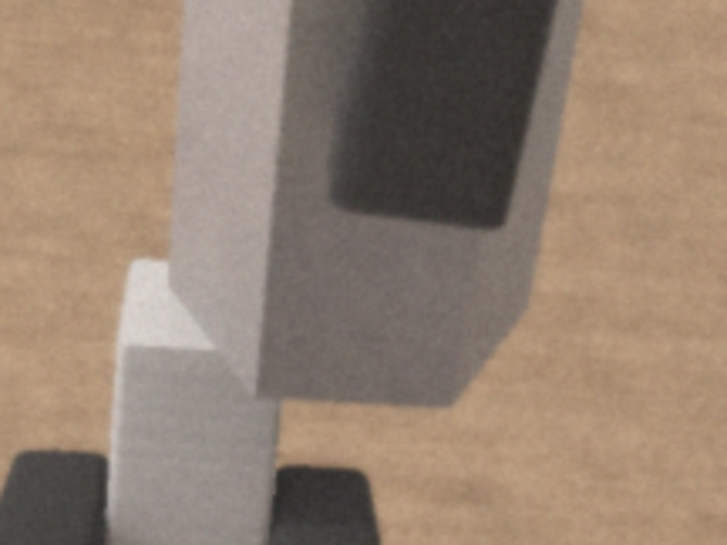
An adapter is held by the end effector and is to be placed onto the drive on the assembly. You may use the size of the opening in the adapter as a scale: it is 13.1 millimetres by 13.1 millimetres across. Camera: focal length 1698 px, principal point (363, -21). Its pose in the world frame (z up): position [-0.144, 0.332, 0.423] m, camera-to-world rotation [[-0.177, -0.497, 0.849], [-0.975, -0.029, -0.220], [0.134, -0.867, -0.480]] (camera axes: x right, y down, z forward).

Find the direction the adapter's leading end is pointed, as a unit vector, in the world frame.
[-0.03, -0.03, -1.00]
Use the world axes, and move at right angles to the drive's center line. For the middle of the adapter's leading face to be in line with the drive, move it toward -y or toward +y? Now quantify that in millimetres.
10.7 mm +y
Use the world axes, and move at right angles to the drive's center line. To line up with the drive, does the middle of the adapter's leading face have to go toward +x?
yes
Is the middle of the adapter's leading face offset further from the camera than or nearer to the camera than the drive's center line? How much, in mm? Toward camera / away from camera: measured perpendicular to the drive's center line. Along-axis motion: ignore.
0.2 mm nearer
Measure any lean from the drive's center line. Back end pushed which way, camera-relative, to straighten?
Away from the camera.
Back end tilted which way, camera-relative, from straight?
Toward the camera.
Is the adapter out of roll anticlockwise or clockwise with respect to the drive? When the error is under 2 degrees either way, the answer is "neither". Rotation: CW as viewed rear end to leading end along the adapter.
neither
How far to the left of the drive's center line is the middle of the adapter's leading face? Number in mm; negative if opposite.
-10.9
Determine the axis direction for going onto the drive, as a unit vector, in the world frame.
[-0.16, 0.00, -0.99]
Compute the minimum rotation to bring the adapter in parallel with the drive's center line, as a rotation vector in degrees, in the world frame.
[2, 7, 0]
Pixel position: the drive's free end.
(206, 304)
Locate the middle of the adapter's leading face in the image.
(349, 299)
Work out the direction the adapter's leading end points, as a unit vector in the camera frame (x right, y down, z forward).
[-0.10, 0.88, 0.46]
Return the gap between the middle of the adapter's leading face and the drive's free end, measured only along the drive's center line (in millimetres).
1.8
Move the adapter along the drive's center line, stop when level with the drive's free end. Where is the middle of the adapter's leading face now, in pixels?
(346, 319)
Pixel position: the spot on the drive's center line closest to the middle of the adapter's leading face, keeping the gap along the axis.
(208, 284)
